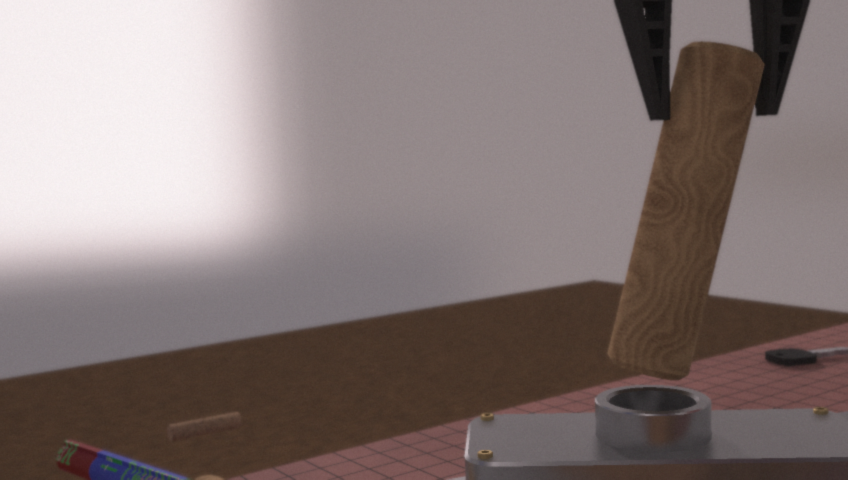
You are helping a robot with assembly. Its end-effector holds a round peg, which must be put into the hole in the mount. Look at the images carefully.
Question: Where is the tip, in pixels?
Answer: (645, 370)
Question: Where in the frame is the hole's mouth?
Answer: (652, 398)
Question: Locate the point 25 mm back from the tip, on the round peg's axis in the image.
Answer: (667, 281)
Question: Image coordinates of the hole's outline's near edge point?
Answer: (652, 410)
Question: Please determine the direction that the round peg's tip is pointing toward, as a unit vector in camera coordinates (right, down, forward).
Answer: [-0.22, 0.97, 0.05]
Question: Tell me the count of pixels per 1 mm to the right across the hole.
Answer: 3.8
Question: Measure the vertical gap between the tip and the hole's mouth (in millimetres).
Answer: 6.8
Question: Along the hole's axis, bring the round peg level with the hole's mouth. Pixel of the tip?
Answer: (646, 395)
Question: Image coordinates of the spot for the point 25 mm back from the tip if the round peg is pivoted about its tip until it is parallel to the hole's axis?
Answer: (644, 280)
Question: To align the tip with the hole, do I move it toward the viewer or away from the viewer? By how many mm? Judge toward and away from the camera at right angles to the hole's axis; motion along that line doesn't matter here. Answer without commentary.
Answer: 3.4 mm toward
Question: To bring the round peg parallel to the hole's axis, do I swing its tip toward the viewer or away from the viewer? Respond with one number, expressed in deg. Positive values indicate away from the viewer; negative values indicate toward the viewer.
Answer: 6
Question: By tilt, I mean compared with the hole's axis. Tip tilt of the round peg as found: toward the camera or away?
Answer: As found, the tip is tilted 6° toward the camera.
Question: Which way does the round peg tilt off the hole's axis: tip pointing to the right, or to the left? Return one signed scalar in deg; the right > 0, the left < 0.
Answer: -14
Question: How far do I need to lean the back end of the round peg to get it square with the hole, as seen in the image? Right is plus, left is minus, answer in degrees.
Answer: -14°
